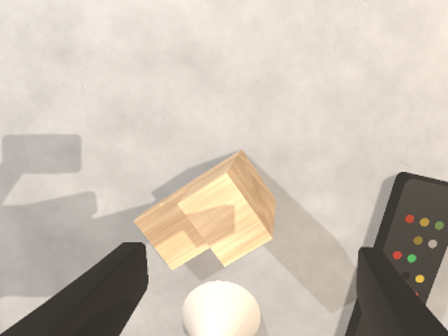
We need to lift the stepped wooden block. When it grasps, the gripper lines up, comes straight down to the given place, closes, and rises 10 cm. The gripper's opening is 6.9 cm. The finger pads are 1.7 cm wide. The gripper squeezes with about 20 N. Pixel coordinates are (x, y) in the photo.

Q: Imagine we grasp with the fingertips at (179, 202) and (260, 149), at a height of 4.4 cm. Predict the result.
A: It's held firmly, and lifts cleanly.
